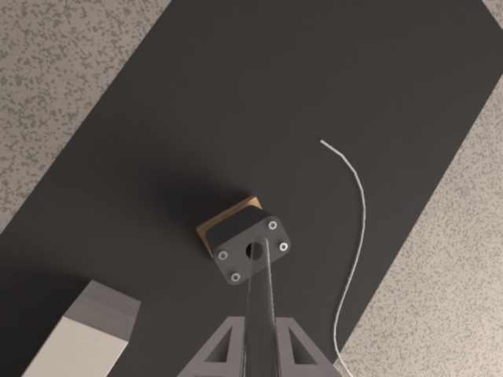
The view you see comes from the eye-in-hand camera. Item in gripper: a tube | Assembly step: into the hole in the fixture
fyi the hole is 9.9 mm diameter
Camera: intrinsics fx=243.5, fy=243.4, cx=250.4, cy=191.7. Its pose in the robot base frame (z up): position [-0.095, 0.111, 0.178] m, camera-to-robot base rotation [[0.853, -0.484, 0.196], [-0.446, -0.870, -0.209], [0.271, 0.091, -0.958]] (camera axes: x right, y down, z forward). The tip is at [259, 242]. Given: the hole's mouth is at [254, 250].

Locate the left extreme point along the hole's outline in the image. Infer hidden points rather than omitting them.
[245, 251]

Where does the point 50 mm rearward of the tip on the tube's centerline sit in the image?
[260, 313]

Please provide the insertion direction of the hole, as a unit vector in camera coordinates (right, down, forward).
[-0.27, -0.09, 0.96]

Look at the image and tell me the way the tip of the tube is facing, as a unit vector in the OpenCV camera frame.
[0.03, -0.23, 0.97]

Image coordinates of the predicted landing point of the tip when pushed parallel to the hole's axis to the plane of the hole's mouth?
[253, 236]

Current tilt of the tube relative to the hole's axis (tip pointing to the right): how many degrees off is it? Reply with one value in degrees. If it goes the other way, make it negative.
+18

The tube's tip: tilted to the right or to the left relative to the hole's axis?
right

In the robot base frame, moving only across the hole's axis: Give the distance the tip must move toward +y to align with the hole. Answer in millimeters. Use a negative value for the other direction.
-8

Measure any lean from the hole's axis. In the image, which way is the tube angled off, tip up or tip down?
Tip up

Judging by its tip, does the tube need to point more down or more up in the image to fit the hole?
down

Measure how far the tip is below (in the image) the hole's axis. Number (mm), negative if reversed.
-8

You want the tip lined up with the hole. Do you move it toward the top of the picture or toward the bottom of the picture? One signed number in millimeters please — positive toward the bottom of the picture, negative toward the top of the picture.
+8

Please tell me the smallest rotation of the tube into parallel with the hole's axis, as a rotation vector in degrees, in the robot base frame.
[1, 19, 0]

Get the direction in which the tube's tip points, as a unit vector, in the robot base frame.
[0.33, -0.02, -0.94]

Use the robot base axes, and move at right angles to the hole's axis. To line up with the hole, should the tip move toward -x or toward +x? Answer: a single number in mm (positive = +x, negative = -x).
-3

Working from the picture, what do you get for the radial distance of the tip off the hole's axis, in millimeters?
9 mm
